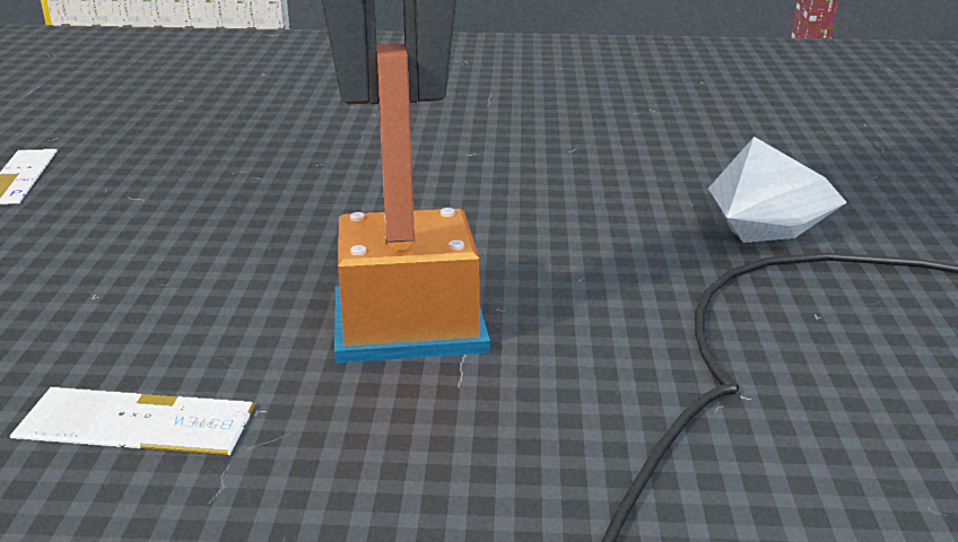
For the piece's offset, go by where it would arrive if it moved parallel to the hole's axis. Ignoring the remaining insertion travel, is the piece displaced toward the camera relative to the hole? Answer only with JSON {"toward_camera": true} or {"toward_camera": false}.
{"toward_camera": true}
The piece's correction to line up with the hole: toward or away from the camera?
Away
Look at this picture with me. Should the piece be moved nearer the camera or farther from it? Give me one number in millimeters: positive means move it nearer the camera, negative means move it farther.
-8.4 mm
